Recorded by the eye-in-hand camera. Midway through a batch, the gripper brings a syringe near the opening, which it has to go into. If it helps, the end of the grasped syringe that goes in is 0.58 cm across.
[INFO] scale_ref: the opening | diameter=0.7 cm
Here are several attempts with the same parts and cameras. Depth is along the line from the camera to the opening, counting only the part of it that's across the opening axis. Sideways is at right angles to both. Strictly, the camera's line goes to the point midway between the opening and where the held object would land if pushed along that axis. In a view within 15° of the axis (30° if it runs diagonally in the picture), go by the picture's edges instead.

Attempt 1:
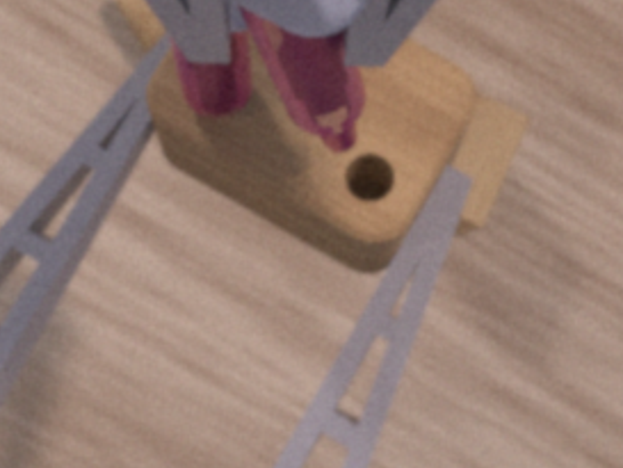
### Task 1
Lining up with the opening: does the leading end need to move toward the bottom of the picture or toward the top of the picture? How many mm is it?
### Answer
2.6 mm down
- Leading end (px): (340, 135)

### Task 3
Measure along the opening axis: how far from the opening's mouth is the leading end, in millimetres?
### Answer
Hard to tell from nearly end-on: roughly 0 to 22 mm. A look from the side would settle it.

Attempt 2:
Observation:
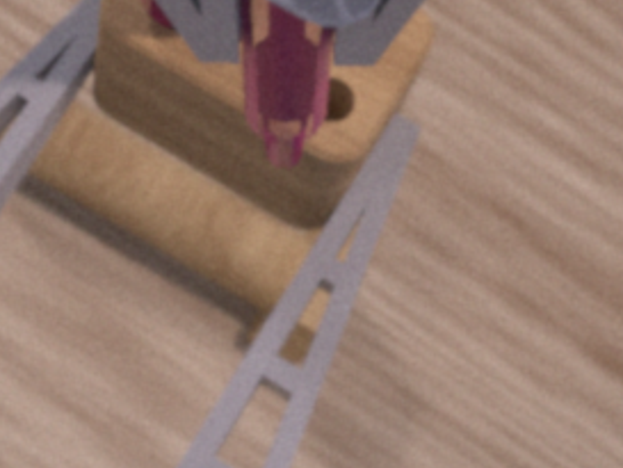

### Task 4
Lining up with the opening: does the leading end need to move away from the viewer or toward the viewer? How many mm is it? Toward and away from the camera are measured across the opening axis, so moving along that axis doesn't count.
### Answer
10.4 mm away
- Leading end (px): (284, 151)
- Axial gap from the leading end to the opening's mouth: 1.3 mm

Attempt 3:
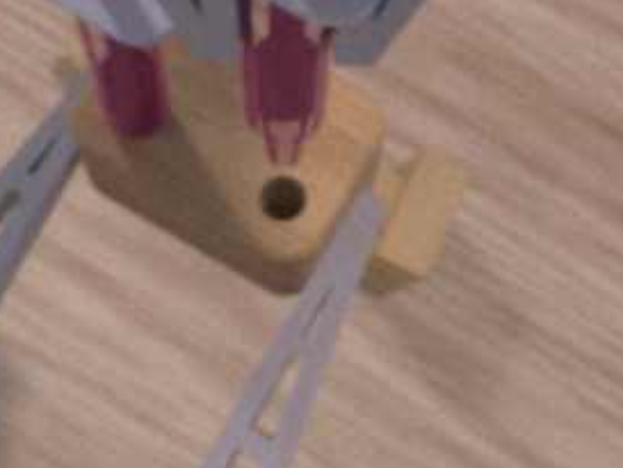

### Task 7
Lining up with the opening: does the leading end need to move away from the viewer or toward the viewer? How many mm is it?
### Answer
0.0 mm
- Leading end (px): (284, 151)
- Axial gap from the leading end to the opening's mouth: 22.0 mm

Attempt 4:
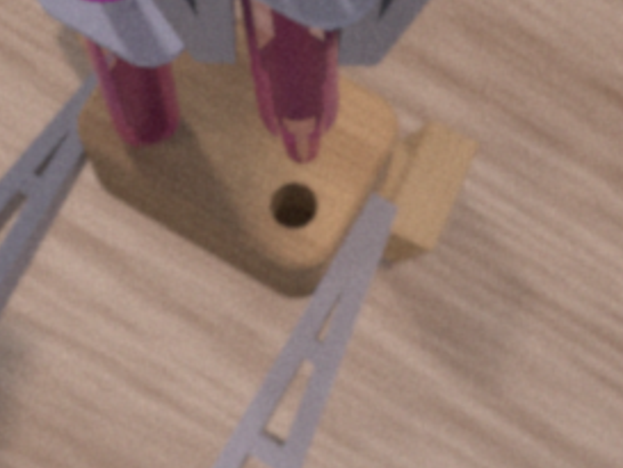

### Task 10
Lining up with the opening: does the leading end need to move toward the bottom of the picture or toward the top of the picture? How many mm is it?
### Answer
3.2 mm down
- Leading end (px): (302, 146)

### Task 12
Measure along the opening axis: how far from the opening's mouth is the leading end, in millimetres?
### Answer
Hard to tell from nearly end-on: roughly 6 to 29 mm. A look from the side would settle it.

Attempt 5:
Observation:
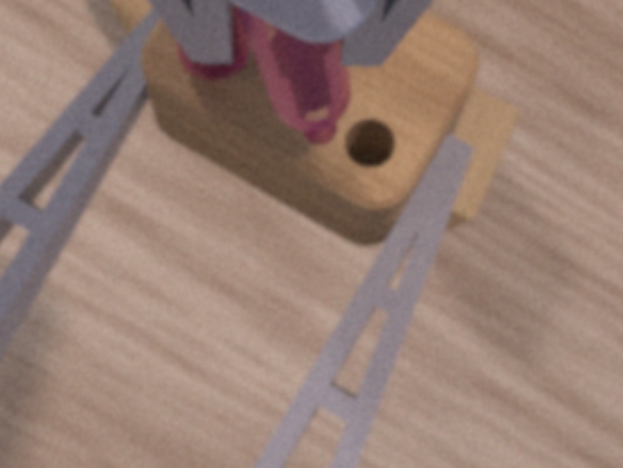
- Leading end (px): (319, 128)
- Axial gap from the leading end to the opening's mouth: 5.9 mm

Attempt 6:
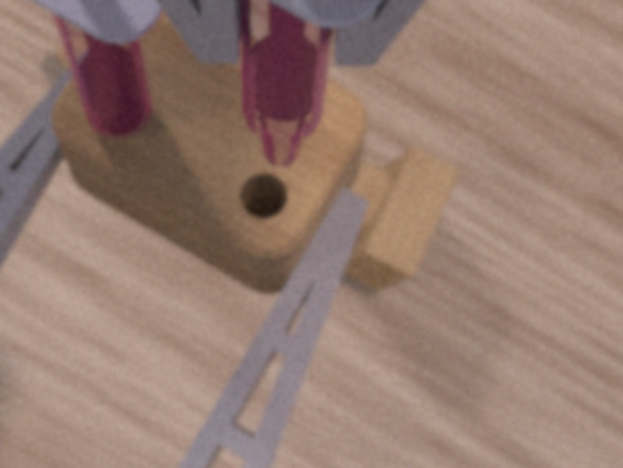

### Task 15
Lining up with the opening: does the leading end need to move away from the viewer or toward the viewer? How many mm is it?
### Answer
0.2 mm away
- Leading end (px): (281, 150)
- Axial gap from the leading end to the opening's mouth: 22.1 mm

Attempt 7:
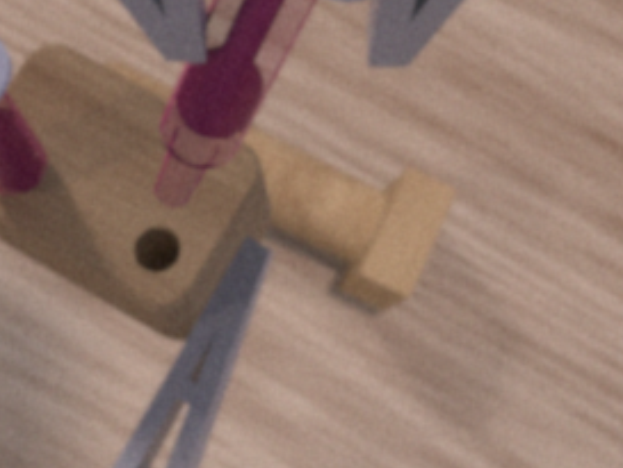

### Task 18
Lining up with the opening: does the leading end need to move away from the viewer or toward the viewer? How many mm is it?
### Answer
2.6 mm away
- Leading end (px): (172, 191)
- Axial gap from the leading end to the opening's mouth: 29.8 mm

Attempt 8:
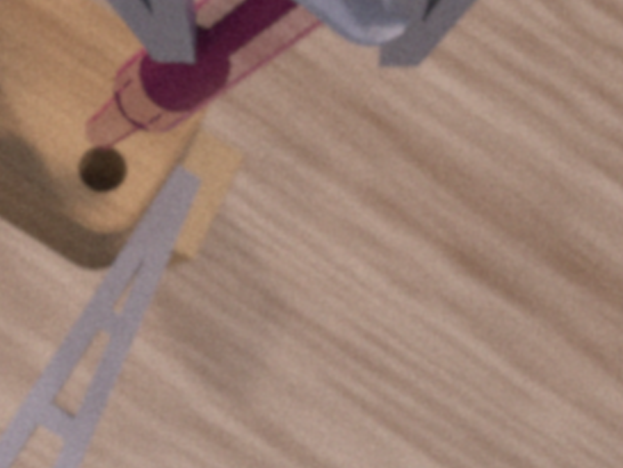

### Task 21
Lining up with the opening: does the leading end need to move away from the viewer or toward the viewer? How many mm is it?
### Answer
0.9 mm away
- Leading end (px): (102, 131)
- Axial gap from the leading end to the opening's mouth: 18.5 mm
